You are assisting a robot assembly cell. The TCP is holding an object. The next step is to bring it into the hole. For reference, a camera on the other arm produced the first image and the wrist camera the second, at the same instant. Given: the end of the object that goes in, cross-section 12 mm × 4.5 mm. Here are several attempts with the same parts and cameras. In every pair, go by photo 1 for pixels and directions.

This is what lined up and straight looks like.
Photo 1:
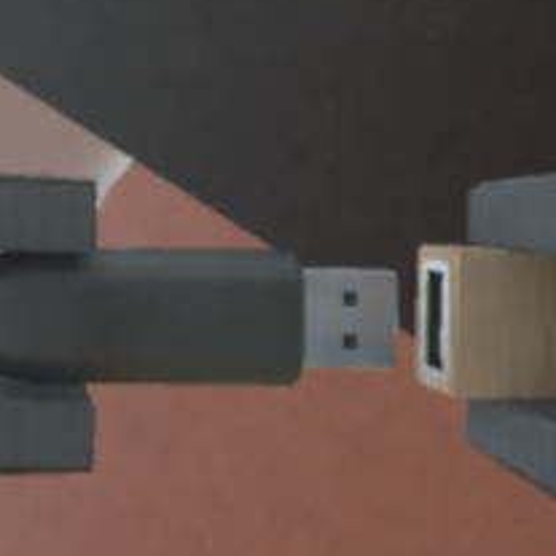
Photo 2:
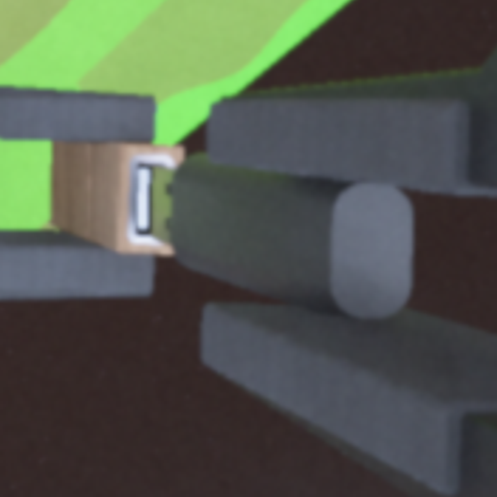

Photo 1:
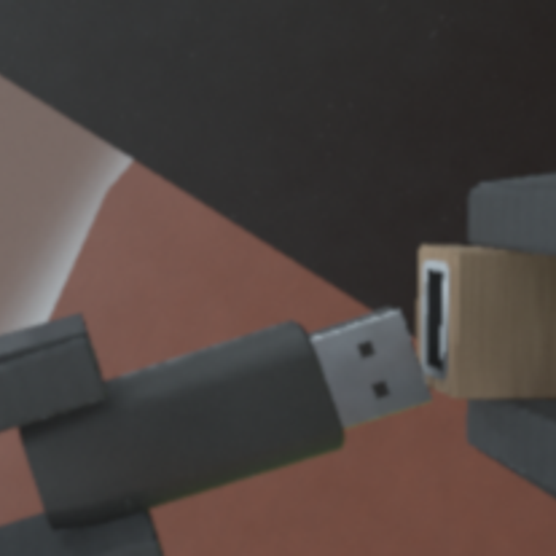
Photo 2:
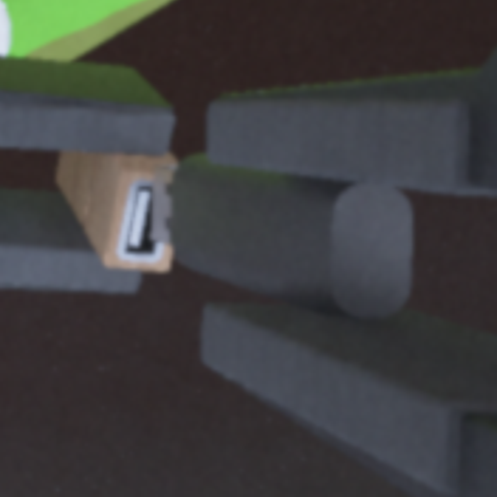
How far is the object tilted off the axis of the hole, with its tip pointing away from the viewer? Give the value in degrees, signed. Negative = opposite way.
-6.7
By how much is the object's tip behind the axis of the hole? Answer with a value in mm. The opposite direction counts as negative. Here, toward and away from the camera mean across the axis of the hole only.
2.2
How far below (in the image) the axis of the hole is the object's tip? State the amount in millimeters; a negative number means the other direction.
4.2
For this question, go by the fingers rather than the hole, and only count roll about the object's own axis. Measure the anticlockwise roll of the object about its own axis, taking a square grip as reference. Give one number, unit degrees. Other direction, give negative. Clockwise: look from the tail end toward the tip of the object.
0.0
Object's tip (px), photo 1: (411, 352)

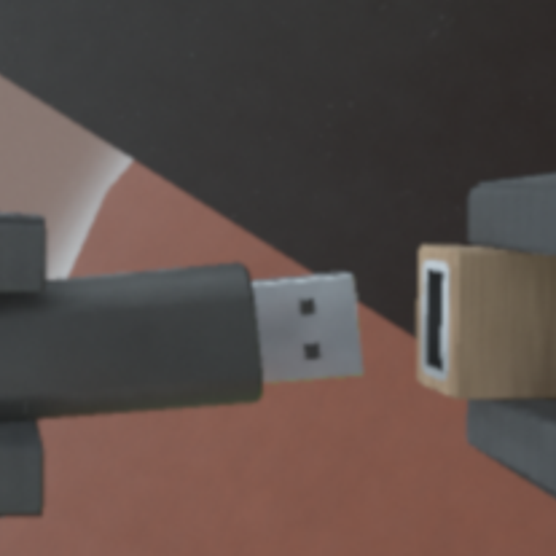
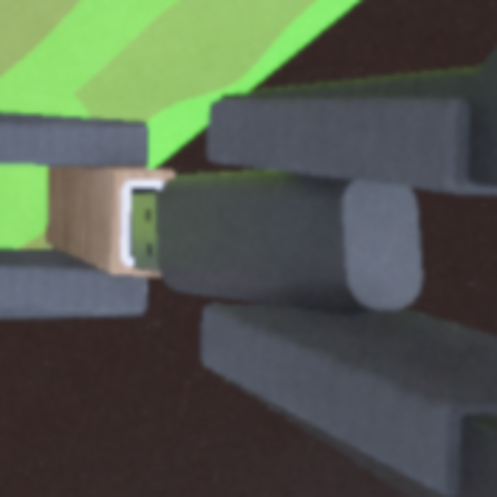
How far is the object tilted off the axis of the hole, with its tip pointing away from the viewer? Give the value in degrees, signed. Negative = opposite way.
-6.2
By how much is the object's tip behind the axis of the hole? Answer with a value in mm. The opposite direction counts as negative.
-4.9
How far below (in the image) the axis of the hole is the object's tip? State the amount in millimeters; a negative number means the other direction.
0.6
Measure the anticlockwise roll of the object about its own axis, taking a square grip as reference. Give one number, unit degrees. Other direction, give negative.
0.7
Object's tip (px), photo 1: (353, 322)

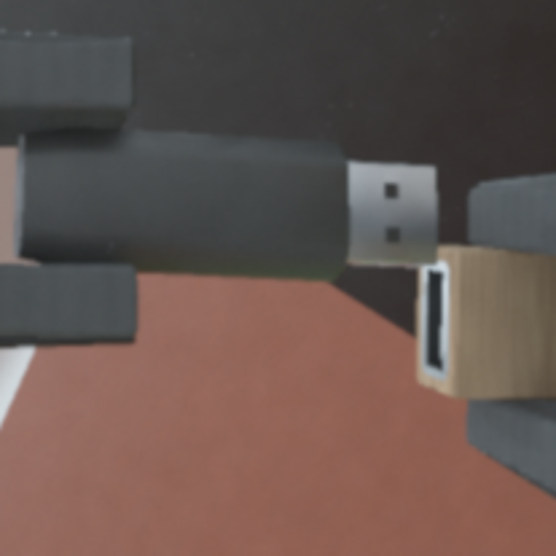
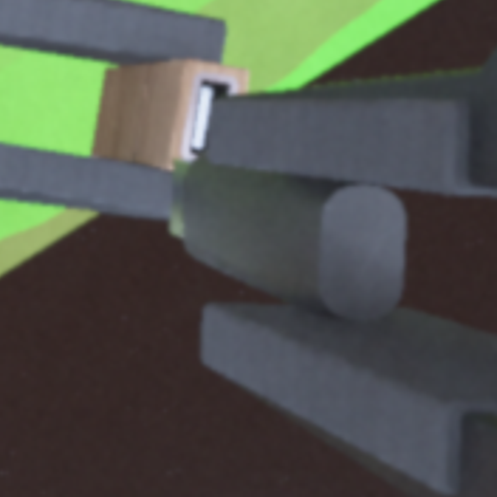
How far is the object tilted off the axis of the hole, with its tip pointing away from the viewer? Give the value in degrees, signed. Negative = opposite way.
4.4
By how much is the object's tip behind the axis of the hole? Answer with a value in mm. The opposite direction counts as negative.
-3.6
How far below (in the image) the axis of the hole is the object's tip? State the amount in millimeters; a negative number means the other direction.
-12.6
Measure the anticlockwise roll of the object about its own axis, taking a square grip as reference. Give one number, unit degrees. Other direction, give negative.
-0.1
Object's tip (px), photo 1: (428, 217)
